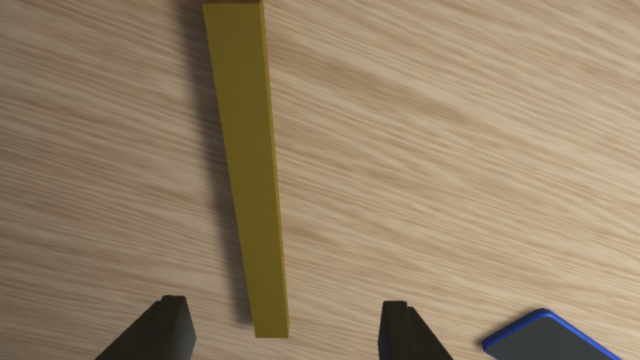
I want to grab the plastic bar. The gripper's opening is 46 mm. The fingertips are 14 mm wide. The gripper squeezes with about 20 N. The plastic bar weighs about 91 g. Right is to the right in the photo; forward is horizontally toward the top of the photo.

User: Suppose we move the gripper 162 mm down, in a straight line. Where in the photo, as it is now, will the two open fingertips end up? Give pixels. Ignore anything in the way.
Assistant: [270, 70] and [354, 71]

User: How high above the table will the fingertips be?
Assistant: 6 mm

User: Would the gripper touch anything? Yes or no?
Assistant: Yes

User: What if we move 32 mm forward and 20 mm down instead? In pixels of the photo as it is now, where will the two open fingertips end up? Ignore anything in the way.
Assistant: [190, 162] and [383, 166]

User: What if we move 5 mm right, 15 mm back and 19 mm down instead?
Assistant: [235, 295] and [388, 298]

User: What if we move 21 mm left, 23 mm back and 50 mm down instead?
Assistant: [183, 241] and [306, 243]

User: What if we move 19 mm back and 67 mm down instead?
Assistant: [245, 206] and [361, 209]
